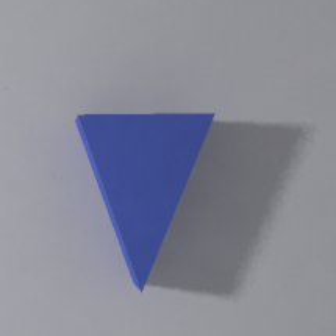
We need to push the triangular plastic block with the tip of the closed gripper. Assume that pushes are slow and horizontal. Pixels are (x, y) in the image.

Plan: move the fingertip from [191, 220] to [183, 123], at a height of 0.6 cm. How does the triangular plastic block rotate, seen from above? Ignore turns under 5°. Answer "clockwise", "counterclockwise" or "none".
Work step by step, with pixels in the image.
In the image, it goes mostly up.
The center of mass is at [140, 176].
The push's line passes right of the center of mass.
Pushing up, right of the center of mass, turns it counterclockwise.
Answer: counterclockwise
